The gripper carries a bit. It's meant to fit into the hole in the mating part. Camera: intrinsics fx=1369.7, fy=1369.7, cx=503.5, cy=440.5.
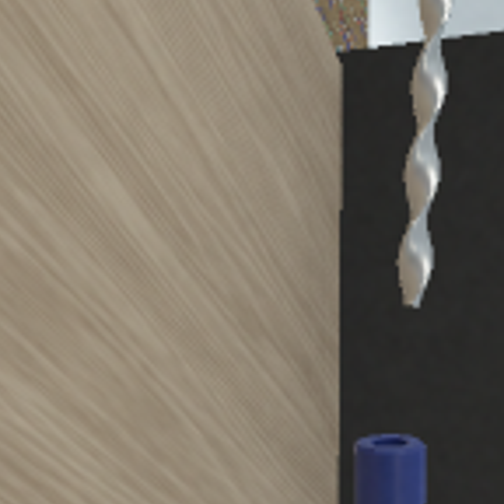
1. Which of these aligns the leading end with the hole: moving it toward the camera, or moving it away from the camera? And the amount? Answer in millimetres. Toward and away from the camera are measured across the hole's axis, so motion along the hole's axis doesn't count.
Away, 2.8 mm
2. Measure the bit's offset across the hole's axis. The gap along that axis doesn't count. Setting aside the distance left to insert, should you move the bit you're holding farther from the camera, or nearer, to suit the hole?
Farther
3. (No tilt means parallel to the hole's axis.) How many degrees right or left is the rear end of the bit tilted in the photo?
4° right.
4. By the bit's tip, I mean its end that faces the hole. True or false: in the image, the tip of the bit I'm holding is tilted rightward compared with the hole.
False
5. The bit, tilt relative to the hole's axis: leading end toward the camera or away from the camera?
Toward
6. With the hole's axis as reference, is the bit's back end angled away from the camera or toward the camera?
Away
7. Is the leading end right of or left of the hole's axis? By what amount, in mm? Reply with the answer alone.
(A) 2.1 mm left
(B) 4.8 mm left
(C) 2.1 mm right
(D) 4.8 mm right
C
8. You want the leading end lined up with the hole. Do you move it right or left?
Left
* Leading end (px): (411, 306)
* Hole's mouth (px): (389, 442)
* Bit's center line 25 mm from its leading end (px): (433, 33)
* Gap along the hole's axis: 13.7 mm
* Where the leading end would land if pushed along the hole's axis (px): (411, 449)
